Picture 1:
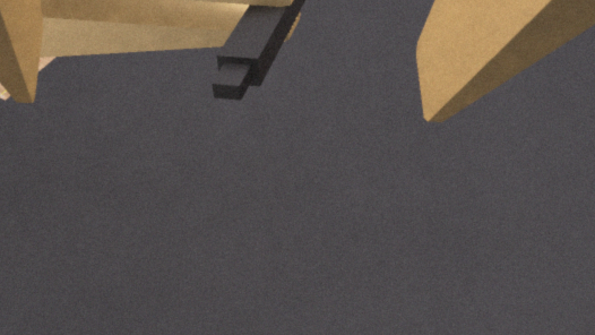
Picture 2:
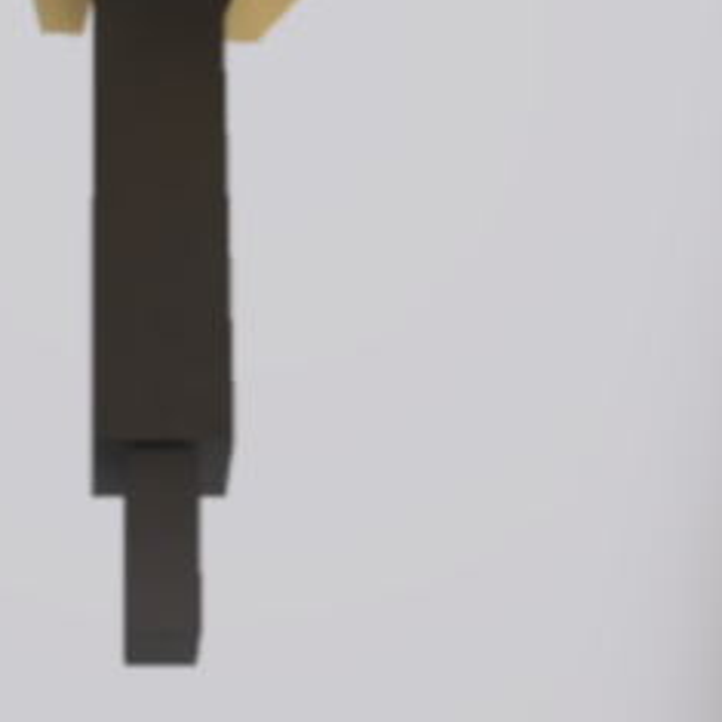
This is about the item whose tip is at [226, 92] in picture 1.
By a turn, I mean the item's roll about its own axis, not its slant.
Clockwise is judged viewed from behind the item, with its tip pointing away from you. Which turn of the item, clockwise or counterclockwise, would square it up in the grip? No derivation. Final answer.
Counterclockwise
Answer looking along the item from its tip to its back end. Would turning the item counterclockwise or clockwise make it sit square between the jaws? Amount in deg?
5° clockwise
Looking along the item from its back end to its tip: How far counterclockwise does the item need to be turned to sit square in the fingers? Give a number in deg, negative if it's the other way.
5
